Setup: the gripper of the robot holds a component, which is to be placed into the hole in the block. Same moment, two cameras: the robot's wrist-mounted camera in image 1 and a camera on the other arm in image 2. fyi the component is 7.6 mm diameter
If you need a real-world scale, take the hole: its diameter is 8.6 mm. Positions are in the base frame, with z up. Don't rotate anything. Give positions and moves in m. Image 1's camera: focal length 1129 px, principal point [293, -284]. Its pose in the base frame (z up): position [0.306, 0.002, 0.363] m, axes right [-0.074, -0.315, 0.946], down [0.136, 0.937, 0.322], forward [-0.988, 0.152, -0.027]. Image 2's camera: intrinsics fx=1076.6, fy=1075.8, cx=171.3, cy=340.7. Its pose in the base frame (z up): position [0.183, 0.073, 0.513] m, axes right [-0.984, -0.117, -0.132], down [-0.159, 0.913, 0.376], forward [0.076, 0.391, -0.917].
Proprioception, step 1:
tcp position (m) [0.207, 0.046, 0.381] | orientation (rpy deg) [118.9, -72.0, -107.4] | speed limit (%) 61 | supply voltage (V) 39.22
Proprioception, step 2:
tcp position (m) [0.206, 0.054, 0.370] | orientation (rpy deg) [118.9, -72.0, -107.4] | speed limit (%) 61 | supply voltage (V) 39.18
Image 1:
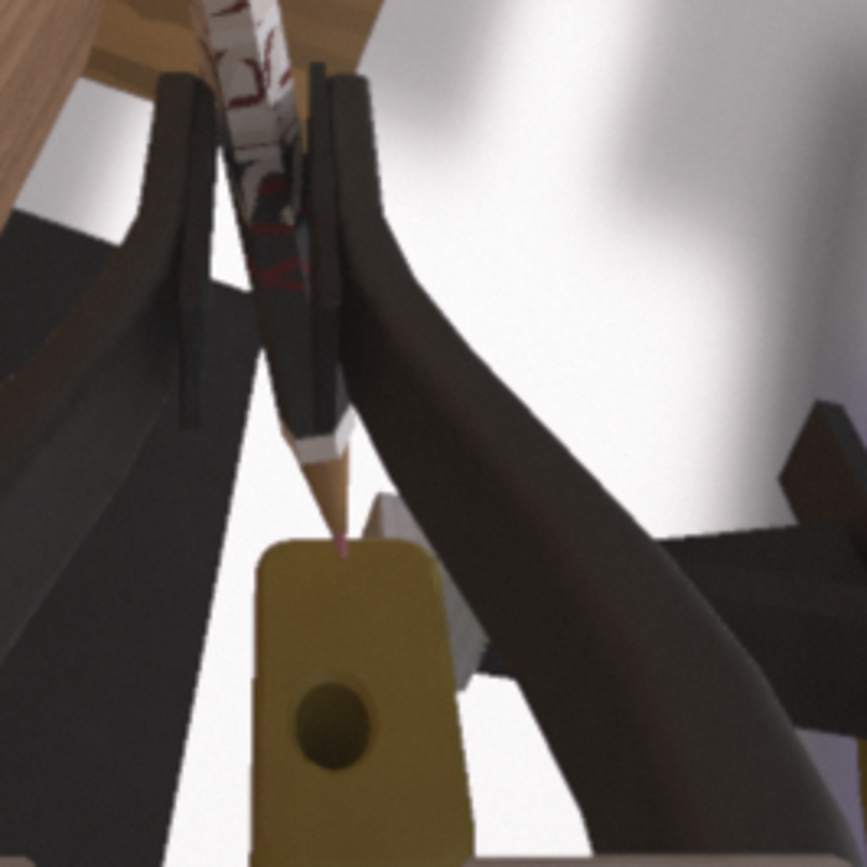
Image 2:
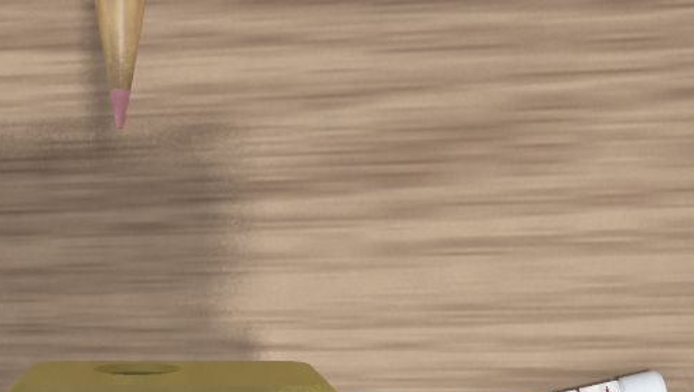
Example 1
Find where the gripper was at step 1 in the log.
[0.207, 0.046, 0.381]
